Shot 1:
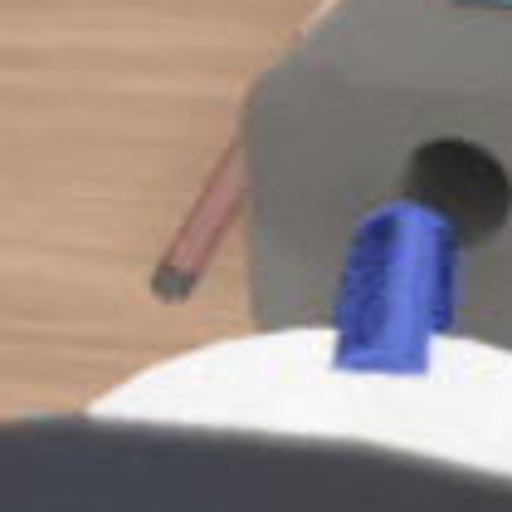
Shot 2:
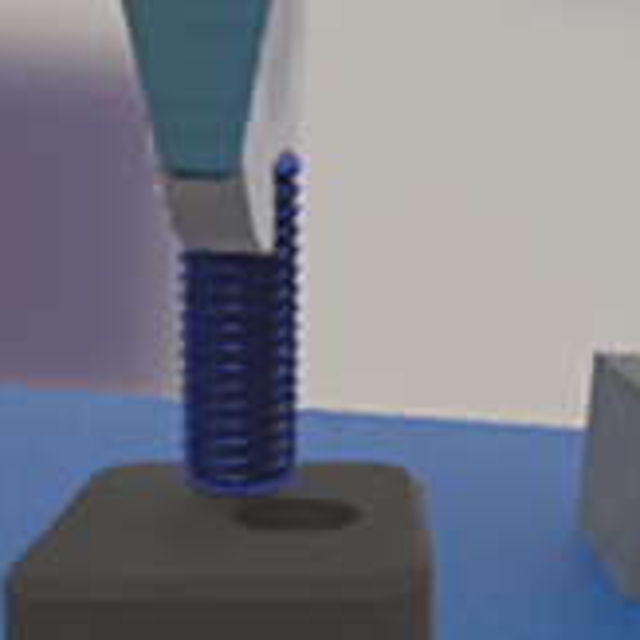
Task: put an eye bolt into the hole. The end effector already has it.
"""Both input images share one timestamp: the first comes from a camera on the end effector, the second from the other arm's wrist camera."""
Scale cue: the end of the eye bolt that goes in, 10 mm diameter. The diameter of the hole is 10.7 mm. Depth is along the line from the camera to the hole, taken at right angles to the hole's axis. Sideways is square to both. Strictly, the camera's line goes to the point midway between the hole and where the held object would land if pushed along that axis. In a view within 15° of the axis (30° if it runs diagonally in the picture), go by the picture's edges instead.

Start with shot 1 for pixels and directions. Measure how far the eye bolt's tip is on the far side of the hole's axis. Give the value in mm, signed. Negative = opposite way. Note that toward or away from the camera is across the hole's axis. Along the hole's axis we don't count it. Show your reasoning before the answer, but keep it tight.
Shot 1: tip at x=403, y=253, hole at x=455, y=194
Shot 2: tip at x=239, y=474, hole at x=296, y=514
Let g be the gap along the axis, d the offset away from shot 1's camera, and s the offset to the right in shot 1
s ≈ -1.3 mm
In shot 1 it looks 6.8 mm out along the axis: 0.47 g + 0.88 d + 0.01 s = 6.8
In shot 2 it looks 3.5 mm out along the axis: 0.96 g + 0.14 d - 0.23 s = 3.5
Solving: g = 2.4 mm, d = 6.5 mm
Answer: 6.5
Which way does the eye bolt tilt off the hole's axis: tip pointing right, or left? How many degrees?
Left, 9°
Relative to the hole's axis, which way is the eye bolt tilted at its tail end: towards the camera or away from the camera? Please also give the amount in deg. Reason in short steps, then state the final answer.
If it were straight, the eye bolt would be seen about 31° from end-on
It's seen about 25° from end-on
Its tail end leans 31 - 25 = 6° towards the camera, so its tip points away from the camera
Answer: Towards, 6°
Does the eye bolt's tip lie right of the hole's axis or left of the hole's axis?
Left
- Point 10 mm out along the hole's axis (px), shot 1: x=426, y=244
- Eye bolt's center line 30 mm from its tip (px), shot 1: x=372, y=434
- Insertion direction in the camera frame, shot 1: [0.23, -0.30, 0.93]
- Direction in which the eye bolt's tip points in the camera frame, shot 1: [0.04, -0.27, 0.96]
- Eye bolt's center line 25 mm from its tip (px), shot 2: x=239, y=180
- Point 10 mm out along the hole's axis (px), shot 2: x=295, y=394
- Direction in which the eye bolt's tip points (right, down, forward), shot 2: [-0.04, 0.93, 0.37]
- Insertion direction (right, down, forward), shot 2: [0.00, 0.98, 0.18]
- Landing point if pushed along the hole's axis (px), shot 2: x=240, y=501
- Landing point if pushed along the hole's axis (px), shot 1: x=410, y=241
